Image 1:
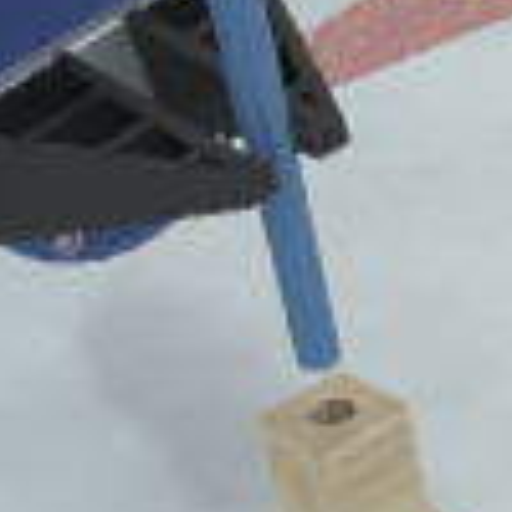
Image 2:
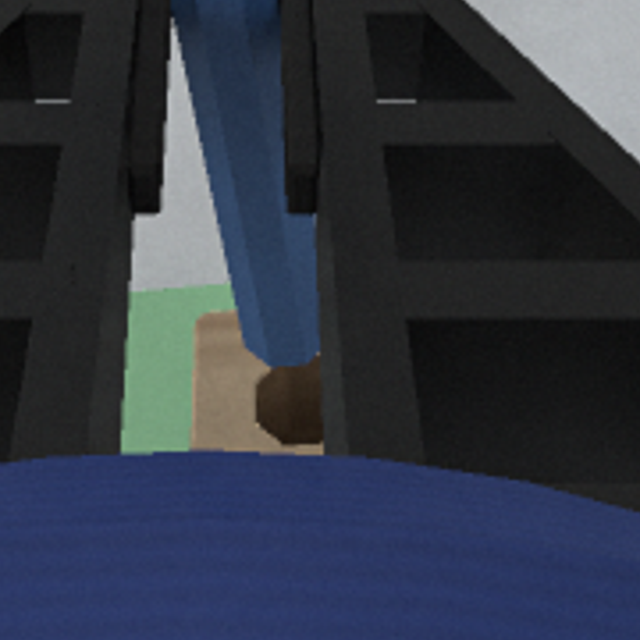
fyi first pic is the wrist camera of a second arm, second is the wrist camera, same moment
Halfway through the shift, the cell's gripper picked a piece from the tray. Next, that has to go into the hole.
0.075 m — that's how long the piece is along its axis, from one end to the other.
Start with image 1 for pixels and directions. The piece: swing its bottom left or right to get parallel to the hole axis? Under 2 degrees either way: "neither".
neither
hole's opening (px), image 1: [331, 410]
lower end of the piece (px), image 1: [320, 360]
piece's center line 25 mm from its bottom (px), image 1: [286, 217]
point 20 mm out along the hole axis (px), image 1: [306, 303]
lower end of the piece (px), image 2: [288, 329]
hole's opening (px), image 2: [302, 398]
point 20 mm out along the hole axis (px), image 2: [273, 241]
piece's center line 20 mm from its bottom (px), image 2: [255, 157]
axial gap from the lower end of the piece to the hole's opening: 9.5 mm
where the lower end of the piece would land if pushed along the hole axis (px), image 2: [301, 399]
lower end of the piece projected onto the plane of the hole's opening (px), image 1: [331, 410]
